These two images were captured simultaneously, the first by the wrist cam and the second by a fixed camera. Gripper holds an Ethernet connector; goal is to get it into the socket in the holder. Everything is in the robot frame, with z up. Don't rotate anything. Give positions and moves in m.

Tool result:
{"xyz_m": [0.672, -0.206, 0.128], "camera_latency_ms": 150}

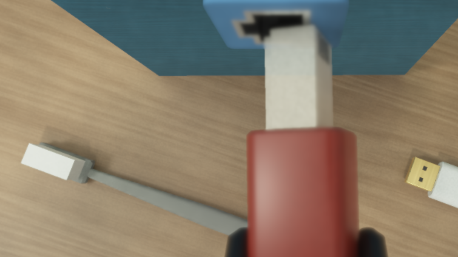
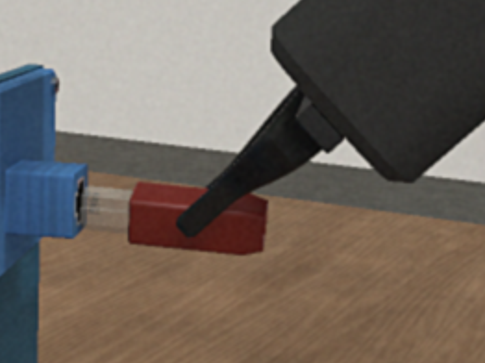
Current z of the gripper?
0.128 m

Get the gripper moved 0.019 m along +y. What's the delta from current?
[0.000, 0.019, 0.000]
